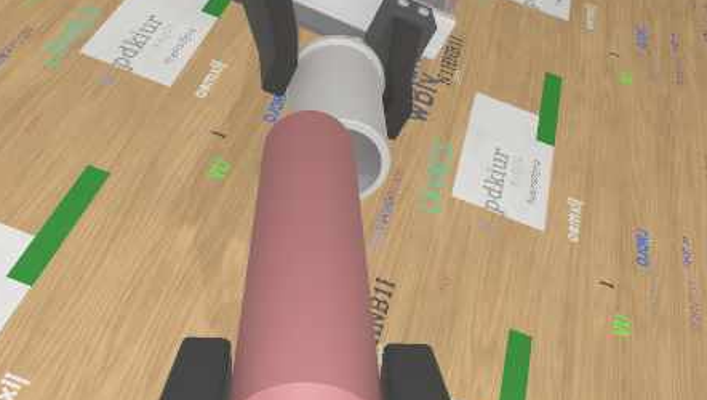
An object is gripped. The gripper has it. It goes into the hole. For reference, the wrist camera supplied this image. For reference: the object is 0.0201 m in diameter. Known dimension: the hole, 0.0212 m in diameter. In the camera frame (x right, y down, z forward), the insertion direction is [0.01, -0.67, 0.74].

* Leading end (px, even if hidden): [308, 149]
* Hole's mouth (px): [338, 165]
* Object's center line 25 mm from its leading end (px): [308, 204]
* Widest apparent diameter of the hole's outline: 86 px
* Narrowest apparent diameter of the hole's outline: 71 px
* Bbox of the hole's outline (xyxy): [295, 128, 381, 199]
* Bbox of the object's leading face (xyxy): [272, 115, 344, 181]
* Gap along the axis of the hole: 11.5 mm
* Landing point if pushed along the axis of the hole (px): [308, 122]
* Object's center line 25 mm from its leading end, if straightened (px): [308, 220]

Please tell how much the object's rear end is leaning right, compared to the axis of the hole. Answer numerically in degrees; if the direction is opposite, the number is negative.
0

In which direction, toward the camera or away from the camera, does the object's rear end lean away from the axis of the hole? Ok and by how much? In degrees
Toward, 9 deg

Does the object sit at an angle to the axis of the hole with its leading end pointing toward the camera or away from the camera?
Away

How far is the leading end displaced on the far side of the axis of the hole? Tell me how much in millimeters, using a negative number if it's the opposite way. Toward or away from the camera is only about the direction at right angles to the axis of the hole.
-12.5
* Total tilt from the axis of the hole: 9 deg
